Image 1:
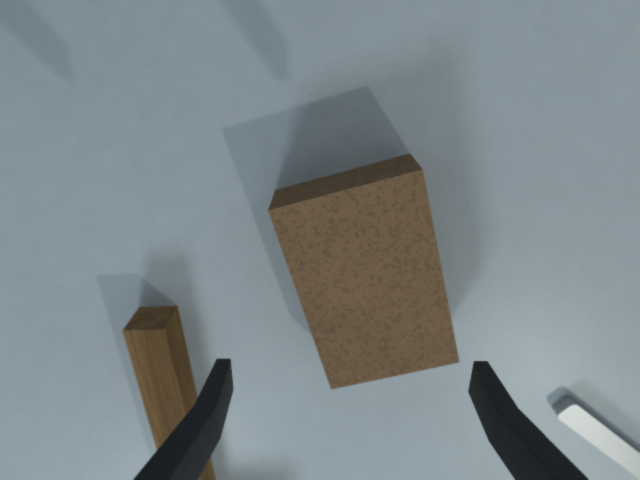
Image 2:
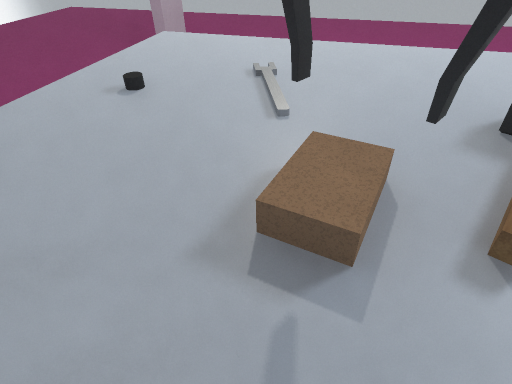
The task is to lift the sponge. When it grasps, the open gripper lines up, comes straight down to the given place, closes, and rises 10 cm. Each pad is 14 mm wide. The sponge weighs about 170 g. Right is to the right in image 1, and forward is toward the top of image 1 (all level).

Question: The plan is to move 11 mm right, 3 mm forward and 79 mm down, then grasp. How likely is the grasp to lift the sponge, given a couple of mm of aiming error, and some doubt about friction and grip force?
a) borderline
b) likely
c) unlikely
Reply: b

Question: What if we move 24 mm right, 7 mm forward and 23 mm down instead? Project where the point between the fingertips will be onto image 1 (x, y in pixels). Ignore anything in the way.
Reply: (410, 319)

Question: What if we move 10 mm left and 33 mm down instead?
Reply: (322, 319)
